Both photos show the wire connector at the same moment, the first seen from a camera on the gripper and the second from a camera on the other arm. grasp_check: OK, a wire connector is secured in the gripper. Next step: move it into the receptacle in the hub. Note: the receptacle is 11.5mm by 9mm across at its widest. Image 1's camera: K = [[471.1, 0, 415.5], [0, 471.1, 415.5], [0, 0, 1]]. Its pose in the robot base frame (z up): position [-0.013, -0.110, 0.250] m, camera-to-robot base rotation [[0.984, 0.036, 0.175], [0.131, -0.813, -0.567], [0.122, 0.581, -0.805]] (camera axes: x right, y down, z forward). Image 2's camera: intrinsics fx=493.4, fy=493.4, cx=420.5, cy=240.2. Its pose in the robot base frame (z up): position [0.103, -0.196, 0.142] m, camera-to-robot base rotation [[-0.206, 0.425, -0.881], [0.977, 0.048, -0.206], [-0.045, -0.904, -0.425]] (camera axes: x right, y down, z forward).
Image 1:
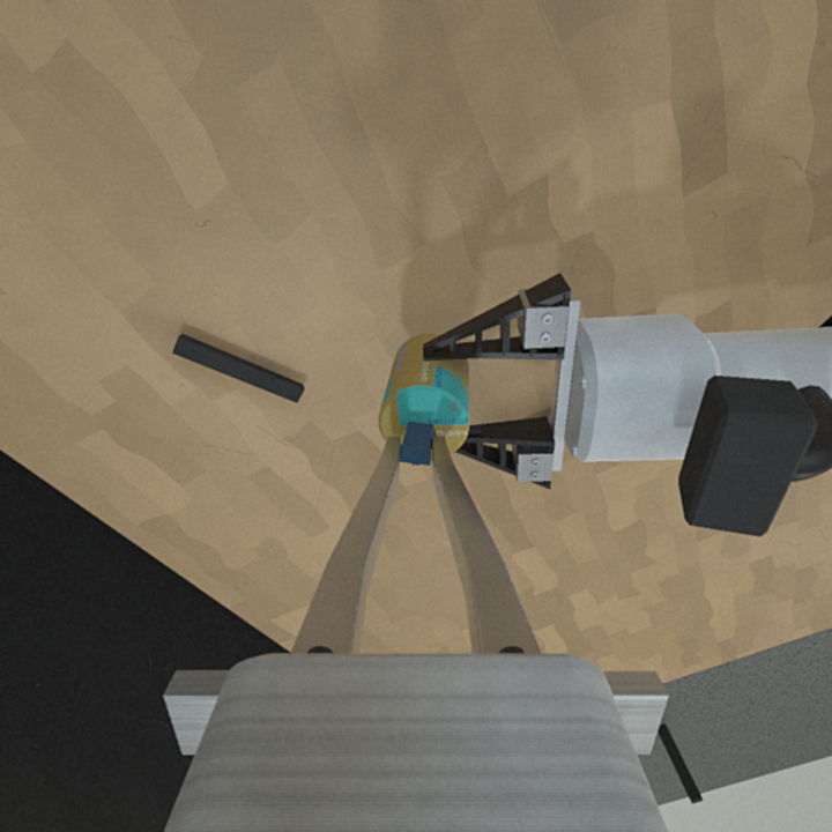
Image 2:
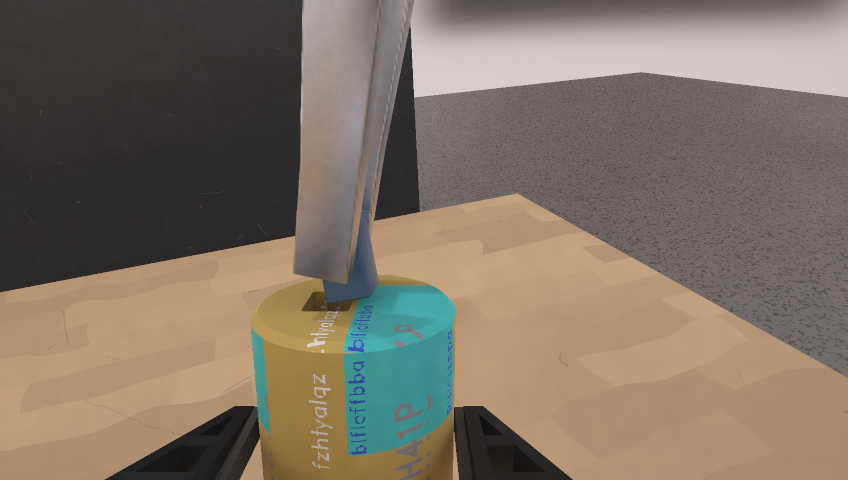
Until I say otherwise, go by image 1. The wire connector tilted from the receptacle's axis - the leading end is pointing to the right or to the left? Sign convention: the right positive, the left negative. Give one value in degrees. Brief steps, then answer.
Leading end at (421,429)
10 mm back along its center line: (417,446)
If it were straight, that would be at (419,443)
The difference has a component of 1.8 px to the left
At about 2.44 px/mm, that's 1.8 / 2.44 = 0.7 mm
Its rear end leans asin(0.7 / 10) = 4° that way, so its leading end points to the right
Answer: 4

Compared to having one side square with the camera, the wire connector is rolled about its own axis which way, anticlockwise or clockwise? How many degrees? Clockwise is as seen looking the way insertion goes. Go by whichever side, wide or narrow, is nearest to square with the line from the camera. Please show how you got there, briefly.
Across its leading end, its midline runs from (408,427) to (434,430)
Square to the camera, that would run from (408,426) to (433,432)
So it's rolled about 11° anticlockwise
Answer: 11° anticlockwise

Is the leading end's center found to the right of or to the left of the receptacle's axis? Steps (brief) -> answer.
Leading end at (421,429), receptacle at (422,436)
Gap along the axis ≈ 1.3 mm
Pushed straight in, it lands at (421,427)
Its miss has a component of 2.5 px to the left
Scale that way ≈ 2.32 px/mm
Offset = 2.5 / 2.32 = 1.1 mm
Answer: Left

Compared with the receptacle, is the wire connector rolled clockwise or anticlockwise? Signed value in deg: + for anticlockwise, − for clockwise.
-4

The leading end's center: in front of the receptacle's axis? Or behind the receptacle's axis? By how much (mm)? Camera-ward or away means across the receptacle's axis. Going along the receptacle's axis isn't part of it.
4.7 mm in front

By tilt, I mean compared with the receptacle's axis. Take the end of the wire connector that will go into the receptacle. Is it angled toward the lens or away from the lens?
Toward the lens

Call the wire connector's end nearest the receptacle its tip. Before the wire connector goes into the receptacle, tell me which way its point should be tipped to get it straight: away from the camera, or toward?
Away
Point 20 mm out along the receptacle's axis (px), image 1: (418,466)
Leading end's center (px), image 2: (354,294)
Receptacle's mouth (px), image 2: (330,300)
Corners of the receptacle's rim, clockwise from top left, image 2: (313,291), (356,291), (348,311), (300,311)
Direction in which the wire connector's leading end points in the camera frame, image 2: [0.18, 0.98, 0.12]
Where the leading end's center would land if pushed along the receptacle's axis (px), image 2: (354,300)

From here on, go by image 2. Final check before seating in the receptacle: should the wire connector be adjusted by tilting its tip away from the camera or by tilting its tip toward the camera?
It should be adjusted by tilting its tip 8° away from the camera.

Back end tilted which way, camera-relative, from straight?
Away from the camera.
